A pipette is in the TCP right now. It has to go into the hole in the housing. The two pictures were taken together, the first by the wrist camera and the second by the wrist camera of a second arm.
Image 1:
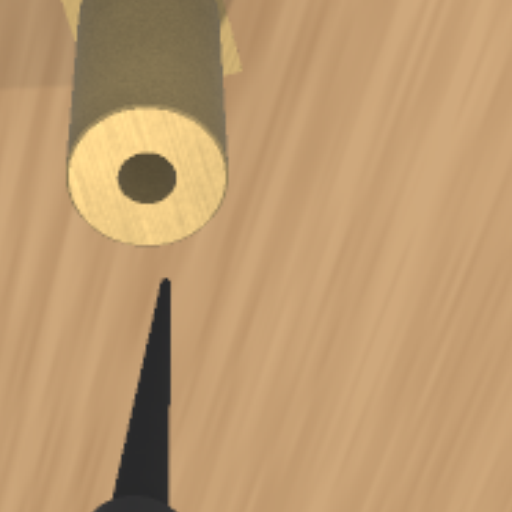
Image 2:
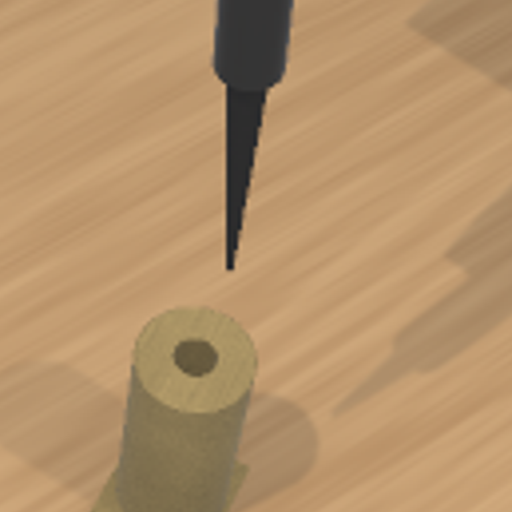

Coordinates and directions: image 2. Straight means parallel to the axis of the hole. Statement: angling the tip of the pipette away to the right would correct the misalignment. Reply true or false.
false
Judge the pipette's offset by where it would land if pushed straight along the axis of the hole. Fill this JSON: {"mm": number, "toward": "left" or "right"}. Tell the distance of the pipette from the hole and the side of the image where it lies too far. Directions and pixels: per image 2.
{"mm": 2.6, "toward": "right"}
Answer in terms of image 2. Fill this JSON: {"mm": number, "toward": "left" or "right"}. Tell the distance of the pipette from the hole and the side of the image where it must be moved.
{"mm": 2.6, "toward": "left"}
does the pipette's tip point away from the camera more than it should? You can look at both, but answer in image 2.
no
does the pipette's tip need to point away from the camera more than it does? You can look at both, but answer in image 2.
yes
